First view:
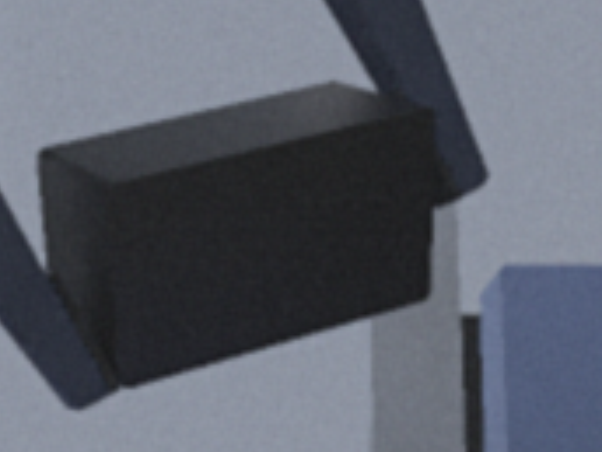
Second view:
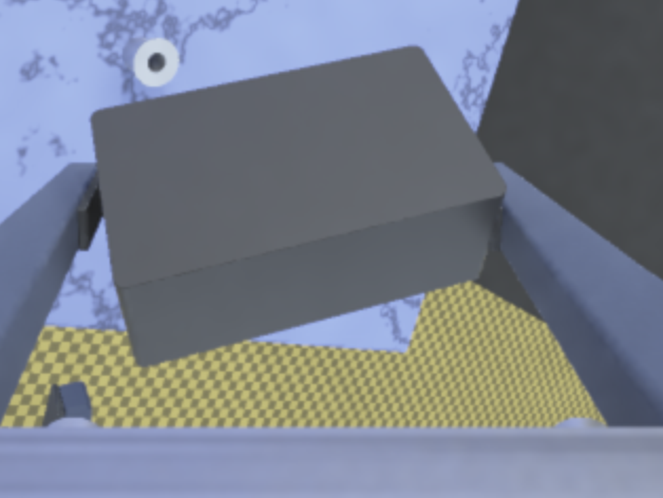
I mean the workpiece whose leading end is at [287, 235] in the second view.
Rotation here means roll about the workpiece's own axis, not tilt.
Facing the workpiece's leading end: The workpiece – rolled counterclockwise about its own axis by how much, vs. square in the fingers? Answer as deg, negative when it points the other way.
-15
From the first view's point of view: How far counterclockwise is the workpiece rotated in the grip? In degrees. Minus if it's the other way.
-15
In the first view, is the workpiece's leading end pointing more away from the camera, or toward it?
toward
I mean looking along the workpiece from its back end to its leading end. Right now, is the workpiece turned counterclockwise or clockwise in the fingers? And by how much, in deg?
15° counterclockwise
